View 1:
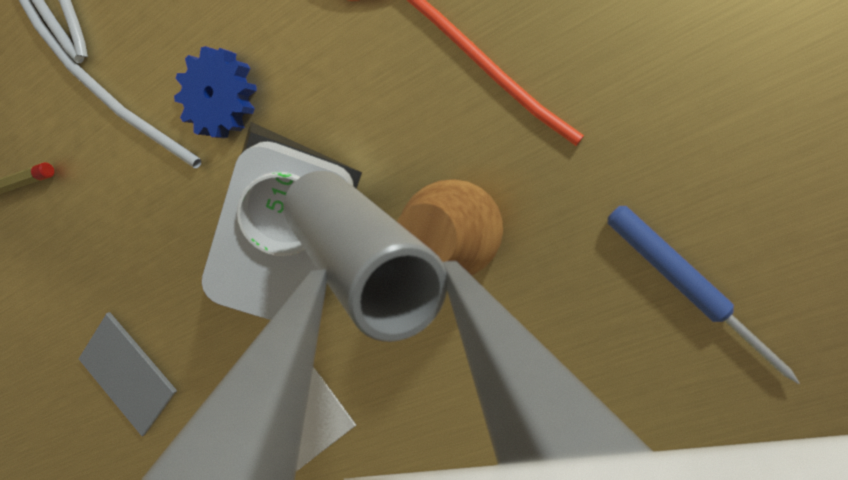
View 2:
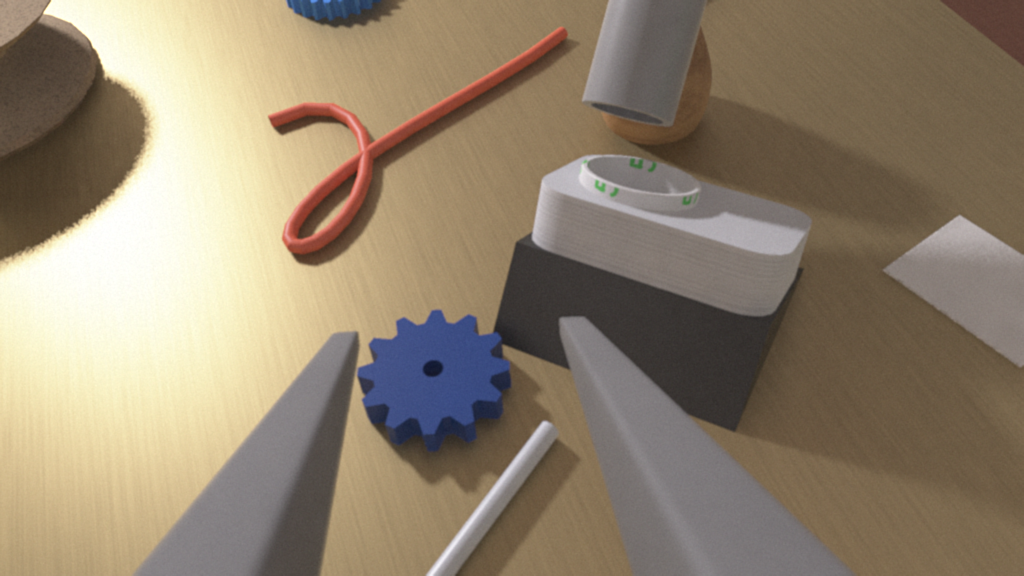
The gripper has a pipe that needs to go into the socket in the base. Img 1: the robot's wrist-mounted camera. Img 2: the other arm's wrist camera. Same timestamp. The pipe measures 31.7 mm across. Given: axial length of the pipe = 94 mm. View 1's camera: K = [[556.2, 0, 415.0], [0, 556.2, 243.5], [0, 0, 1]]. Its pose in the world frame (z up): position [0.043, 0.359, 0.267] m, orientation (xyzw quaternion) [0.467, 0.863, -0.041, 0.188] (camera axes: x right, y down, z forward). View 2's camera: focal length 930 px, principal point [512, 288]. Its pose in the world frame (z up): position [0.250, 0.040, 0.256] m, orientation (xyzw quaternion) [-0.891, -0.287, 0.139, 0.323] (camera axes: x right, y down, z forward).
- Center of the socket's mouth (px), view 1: [280, 215]
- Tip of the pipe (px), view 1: [319, 206]
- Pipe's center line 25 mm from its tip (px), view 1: [335, 223]
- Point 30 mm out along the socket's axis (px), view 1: [268, 233]
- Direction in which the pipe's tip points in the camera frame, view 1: [-0.40, -0.34, 0.85]
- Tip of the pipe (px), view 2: [627, 113]
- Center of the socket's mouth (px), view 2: [641, 174]
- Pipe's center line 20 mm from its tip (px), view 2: [642, 55]
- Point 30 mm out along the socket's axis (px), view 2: [662, 83]
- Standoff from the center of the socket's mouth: 14.2 mm
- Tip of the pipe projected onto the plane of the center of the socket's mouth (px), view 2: [618, 153]
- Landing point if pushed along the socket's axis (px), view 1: [322, 199]

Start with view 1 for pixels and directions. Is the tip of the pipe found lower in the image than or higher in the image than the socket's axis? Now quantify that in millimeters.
7.4 mm higher

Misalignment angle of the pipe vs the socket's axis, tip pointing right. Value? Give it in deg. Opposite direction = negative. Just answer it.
-19

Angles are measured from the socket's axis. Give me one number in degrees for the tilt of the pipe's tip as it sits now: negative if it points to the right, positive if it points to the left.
+19°

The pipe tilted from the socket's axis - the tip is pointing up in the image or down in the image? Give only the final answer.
Up

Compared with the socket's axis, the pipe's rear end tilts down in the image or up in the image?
Down

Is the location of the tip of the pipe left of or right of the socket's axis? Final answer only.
Right

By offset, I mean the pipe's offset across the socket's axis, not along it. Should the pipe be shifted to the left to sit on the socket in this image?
Yes

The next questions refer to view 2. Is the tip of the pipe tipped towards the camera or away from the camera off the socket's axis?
Towards
